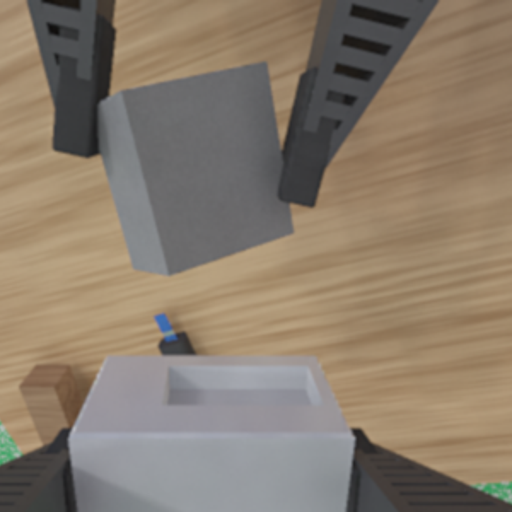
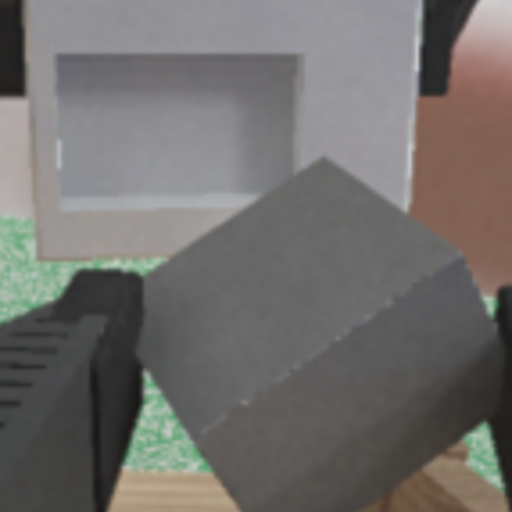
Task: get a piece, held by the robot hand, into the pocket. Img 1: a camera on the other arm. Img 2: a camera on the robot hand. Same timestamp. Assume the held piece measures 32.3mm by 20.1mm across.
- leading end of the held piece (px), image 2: (251, 288)
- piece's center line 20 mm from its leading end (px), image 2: (314, 355)
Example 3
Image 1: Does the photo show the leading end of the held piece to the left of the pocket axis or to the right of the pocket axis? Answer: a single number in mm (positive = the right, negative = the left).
-6.8
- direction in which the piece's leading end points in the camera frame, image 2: [-0.40, -0.36, 0.84]
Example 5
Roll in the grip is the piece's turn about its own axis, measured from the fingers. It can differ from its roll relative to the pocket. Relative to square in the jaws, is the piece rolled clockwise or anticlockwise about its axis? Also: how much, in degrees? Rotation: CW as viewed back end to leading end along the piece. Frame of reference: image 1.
29° anticlockwise
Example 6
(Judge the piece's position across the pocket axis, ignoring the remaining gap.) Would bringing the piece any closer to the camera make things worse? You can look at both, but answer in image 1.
No
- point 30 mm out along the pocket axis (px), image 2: (202, 197)
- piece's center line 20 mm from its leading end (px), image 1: (191, 159)
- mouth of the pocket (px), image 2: (181, 132)
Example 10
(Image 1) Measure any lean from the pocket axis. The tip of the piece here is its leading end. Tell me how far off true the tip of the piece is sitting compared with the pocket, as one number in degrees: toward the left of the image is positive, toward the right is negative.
-13°
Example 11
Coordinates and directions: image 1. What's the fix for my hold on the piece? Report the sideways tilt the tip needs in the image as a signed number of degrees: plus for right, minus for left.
-13°
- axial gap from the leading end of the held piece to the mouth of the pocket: 27.4 mm
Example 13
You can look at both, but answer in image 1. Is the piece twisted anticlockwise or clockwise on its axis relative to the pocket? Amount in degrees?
30° anticlockwise
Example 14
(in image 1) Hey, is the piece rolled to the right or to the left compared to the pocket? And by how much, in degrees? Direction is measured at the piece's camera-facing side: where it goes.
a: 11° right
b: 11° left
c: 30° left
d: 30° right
d
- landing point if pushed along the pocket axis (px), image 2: (226, 217)
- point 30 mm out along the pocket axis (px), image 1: (243, 251)
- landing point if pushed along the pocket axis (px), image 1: (212, 363)
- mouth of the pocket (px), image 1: (240, 384)
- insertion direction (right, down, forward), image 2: [-0.19, -0.36, 0.91]
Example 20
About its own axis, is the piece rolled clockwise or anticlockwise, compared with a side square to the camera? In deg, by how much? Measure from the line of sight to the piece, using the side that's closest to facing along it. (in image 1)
27° anticlockwise
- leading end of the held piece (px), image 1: (212, 252)
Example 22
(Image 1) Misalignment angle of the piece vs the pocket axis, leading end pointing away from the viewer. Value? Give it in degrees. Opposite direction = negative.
-1
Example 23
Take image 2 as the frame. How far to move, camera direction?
14.3 mm toward the camera.
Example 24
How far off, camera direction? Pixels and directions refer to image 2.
14.3 mm too far from the camera.
